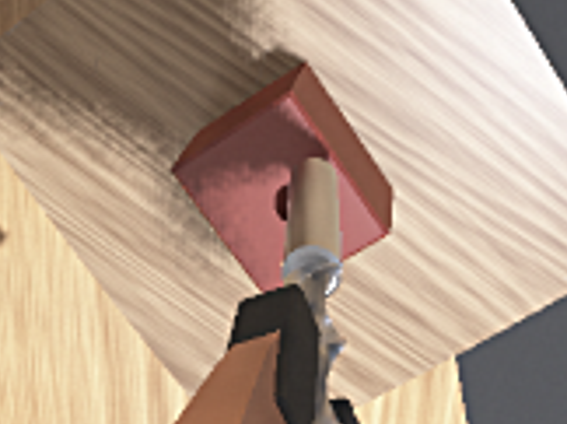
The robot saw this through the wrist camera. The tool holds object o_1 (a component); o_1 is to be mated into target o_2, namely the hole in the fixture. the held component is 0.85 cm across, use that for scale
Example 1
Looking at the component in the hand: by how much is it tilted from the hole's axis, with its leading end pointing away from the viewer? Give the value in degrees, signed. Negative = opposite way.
2

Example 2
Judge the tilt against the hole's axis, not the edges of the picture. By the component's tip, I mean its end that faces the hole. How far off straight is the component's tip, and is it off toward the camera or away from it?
2°, away from the camera
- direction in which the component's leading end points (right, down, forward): [-0.04, -0.33, 0.94]

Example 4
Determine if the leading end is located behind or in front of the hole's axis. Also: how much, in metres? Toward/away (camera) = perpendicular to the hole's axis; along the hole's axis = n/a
in front, 0.0091 m

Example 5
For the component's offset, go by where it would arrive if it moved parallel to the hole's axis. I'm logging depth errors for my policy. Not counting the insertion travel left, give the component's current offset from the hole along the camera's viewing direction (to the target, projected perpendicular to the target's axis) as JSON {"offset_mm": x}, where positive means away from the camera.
{"offset_mm": -9.1}
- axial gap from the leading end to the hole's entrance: 0.0090 m
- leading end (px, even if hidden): (313, 179)
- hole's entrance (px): (296, 203)

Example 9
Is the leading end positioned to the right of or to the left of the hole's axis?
right

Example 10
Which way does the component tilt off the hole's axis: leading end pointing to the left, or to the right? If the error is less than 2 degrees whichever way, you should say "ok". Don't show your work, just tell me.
left

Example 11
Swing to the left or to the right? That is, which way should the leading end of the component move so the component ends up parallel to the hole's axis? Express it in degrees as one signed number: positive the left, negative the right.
-5
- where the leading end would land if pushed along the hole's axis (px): (318, 163)
